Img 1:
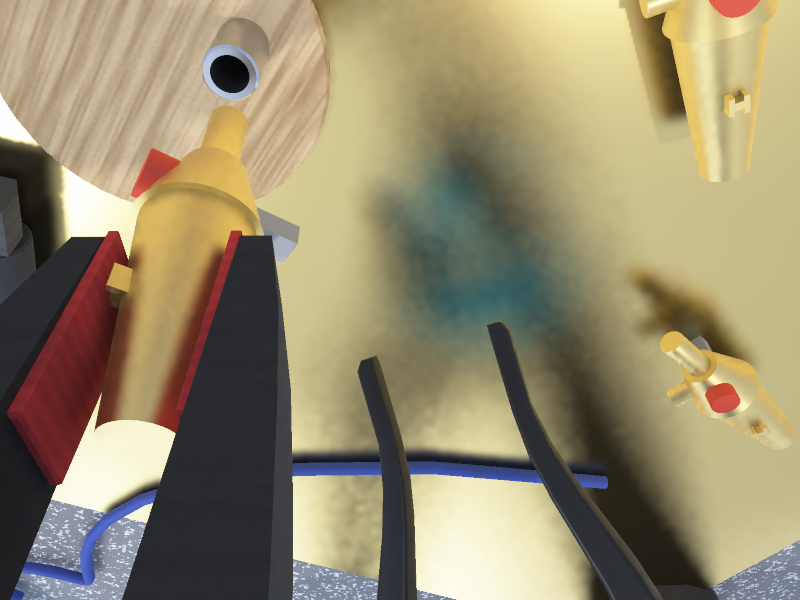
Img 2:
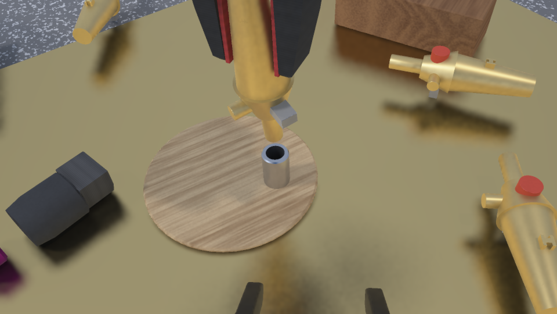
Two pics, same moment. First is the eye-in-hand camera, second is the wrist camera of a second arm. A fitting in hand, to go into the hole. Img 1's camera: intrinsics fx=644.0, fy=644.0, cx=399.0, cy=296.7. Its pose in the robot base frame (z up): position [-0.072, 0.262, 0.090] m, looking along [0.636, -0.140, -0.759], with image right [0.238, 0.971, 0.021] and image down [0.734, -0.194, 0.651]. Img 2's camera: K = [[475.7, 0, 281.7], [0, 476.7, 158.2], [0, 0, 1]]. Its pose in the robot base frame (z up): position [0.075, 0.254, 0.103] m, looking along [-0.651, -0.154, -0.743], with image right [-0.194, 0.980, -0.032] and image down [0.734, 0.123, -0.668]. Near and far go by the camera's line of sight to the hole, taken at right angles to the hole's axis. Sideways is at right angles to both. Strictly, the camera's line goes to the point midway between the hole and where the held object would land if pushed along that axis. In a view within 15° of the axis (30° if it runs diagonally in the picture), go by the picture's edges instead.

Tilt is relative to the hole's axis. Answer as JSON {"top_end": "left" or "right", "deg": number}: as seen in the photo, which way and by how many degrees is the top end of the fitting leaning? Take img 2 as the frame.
{"top_end": "left", "deg": 4}

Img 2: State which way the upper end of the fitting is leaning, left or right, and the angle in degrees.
Left, 4 degrees

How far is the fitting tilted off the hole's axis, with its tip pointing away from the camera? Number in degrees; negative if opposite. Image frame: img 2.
7

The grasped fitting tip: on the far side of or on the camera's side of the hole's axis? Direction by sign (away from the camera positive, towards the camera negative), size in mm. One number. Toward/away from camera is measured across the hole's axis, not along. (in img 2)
-3.4
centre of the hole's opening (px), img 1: [229, 74]
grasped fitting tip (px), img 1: [229, 121]
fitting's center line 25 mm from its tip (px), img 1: [199, 227]
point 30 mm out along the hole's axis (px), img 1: [190, 158]
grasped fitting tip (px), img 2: [274, 135]
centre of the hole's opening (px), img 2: [275, 152]
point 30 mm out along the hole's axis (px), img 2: [270, 86]
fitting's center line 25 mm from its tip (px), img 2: [263, 82]
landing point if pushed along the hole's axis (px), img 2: [275, 159]
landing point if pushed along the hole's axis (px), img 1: [241, 90]

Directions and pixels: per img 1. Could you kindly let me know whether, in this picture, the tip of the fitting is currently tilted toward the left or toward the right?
The tip is tilted toward the left.

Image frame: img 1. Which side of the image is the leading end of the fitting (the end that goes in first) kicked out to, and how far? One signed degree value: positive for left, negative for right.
4°
